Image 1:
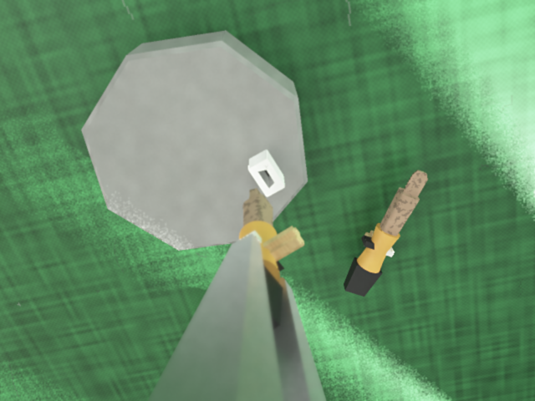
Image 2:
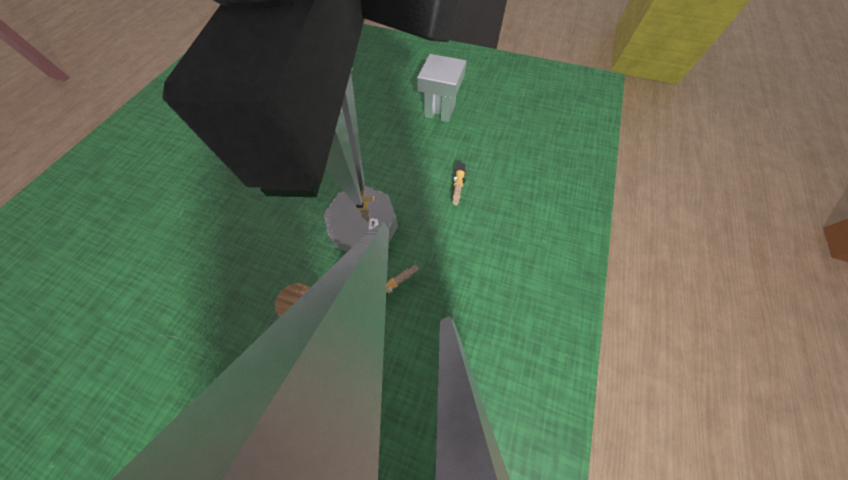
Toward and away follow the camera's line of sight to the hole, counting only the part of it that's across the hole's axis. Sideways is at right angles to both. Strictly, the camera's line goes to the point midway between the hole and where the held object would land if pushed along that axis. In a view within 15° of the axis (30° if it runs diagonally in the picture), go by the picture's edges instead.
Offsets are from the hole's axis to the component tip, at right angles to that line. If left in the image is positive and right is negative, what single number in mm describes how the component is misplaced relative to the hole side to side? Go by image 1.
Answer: +2.9 mm
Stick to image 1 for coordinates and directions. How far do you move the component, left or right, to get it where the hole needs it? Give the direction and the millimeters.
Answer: 2.9 mm right
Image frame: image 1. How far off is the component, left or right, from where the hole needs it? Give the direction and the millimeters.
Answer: 2.9 mm left
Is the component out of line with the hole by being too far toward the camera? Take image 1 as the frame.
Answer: No
